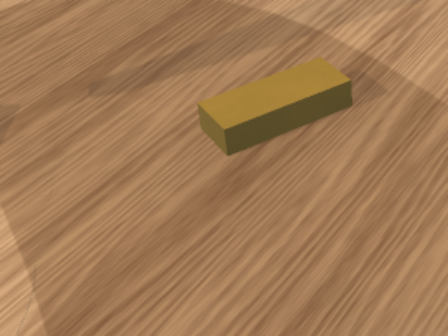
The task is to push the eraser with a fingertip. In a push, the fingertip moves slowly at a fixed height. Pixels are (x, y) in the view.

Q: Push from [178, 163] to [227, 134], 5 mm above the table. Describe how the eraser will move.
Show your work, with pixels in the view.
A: In the view, it goes mostly right.
The center of mass is at [276, 104].
The push's line passes through the center of mass.
Pushing right, through the center of mass, slides it with almost no turn.
Answer: It slides along with almost no turn.
